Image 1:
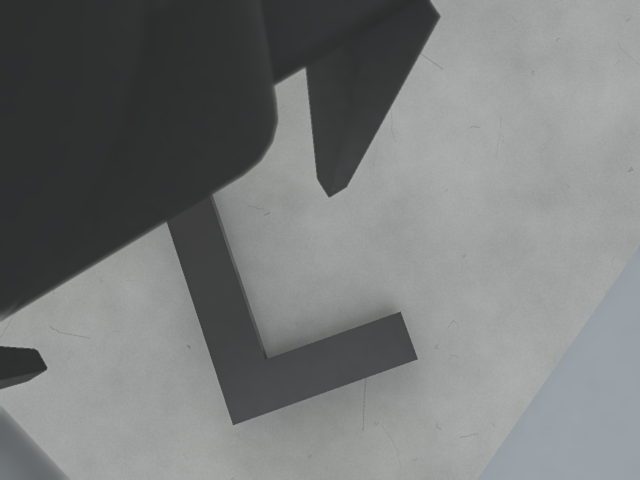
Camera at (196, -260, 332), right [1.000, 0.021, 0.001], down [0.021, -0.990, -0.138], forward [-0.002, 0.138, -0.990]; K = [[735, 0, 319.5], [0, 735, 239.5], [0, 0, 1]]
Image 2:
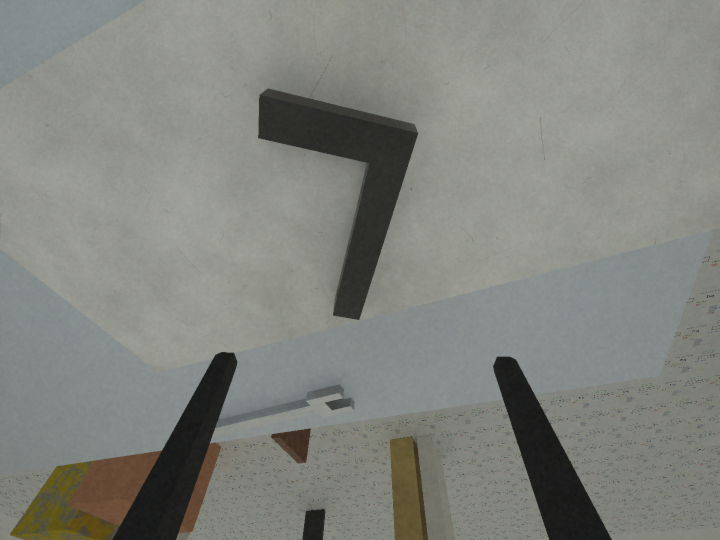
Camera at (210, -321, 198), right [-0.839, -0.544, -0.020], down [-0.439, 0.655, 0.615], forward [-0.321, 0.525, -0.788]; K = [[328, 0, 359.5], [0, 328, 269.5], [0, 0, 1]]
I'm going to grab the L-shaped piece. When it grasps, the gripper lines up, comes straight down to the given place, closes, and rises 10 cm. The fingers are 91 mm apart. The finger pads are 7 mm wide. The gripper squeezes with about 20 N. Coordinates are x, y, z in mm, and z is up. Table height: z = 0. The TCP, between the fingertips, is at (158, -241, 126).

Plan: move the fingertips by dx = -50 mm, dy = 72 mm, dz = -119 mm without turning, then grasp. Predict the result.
It's held firmly, and lifts cleanly.

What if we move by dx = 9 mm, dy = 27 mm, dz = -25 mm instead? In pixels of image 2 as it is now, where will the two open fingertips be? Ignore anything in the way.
(214, 334) and (418, 337)

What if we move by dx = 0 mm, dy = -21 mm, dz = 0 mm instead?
(258, 323) and (545, 327)
